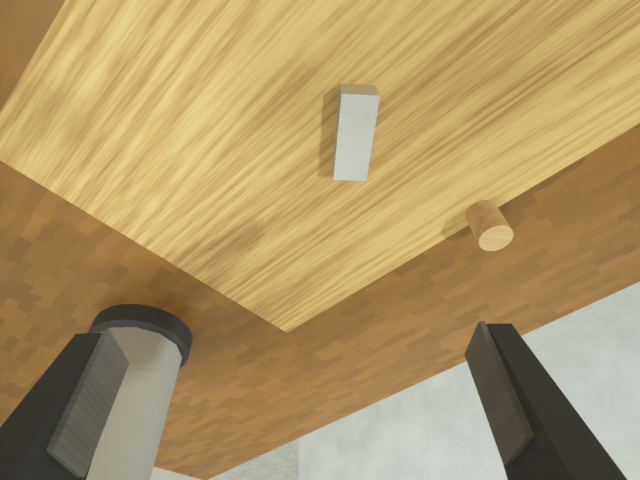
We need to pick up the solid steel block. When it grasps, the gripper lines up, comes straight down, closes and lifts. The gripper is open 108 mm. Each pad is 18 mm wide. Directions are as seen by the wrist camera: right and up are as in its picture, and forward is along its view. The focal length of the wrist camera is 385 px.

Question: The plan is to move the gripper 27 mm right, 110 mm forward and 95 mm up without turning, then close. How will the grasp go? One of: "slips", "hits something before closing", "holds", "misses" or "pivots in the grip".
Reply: holds
